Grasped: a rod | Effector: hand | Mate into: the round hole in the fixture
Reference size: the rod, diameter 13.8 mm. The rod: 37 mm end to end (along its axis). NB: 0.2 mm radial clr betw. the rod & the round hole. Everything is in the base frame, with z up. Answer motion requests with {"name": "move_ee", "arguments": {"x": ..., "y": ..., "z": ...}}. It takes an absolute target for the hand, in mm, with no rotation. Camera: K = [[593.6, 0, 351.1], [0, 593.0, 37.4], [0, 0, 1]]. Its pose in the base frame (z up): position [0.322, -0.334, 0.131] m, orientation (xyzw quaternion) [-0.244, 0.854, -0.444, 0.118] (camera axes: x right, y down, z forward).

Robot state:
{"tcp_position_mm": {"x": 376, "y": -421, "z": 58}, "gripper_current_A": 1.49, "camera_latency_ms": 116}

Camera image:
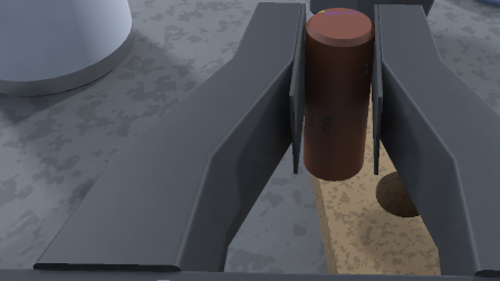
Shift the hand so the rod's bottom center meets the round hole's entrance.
{"name": "move_ee", "arguments": {"x": 362, "y": -430, "z": 47}}
